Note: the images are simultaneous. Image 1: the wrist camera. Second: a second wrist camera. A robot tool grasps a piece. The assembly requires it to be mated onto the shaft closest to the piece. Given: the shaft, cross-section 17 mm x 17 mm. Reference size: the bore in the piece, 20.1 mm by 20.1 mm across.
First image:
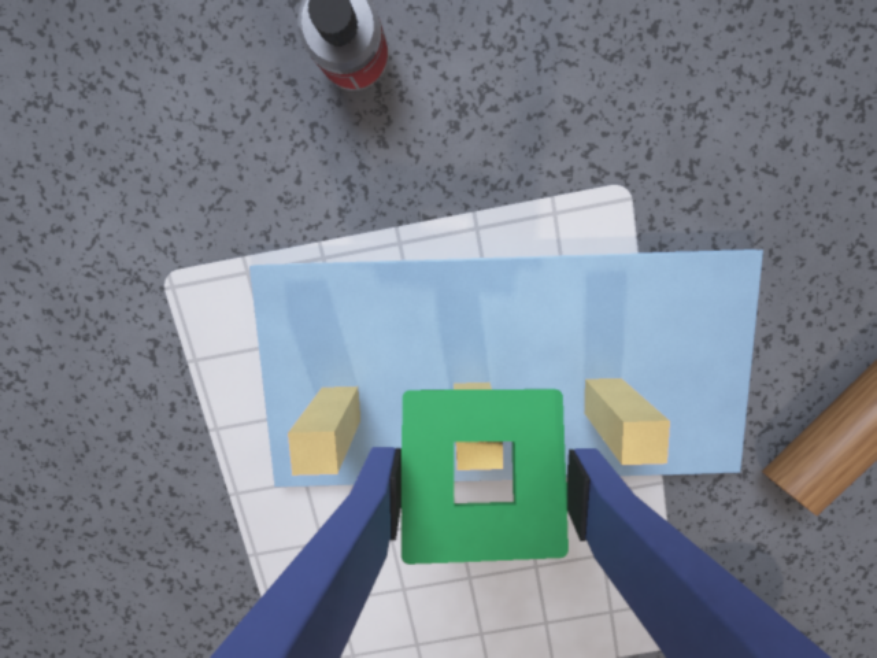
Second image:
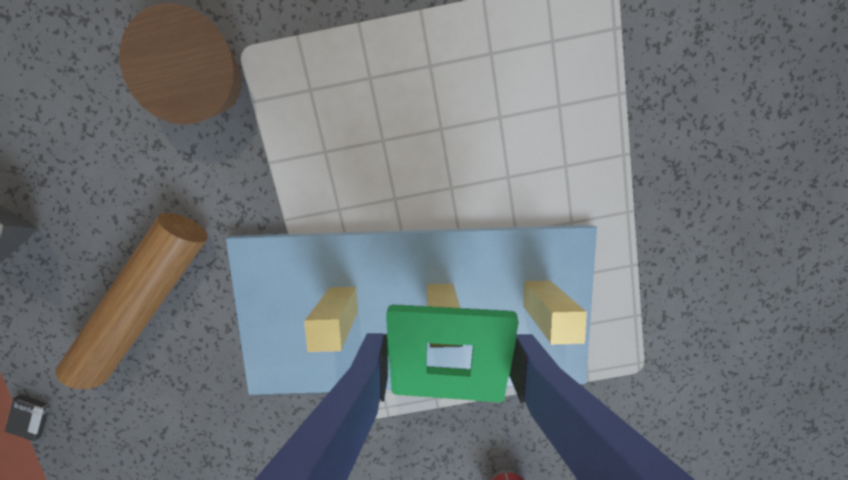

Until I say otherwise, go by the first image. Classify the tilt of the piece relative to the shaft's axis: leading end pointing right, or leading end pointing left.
Left
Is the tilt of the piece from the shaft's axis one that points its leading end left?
Yes
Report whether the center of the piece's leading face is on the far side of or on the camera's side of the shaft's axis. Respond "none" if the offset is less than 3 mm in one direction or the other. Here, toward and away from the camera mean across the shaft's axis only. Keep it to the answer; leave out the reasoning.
none
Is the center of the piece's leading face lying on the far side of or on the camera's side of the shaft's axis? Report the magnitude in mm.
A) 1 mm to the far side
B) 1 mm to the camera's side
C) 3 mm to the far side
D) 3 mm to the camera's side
B
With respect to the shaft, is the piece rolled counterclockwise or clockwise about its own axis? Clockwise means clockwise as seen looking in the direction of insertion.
Clockwise
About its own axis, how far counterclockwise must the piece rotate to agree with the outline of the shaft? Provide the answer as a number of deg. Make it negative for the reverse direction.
2
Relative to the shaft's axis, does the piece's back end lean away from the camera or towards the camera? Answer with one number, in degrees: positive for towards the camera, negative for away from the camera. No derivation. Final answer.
18
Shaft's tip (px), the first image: [479, 448]
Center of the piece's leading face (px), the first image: [482, 470]
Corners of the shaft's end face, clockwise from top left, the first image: [455, 427], [502, 426], [502, 468], [457, 470]
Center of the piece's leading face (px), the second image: [449, 352]
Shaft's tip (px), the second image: [446, 332]
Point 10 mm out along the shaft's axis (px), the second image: [447, 341]
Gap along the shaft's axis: 18 mm
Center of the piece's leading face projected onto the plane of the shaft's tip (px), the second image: [446, 333]
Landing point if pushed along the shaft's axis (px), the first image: [478, 446]
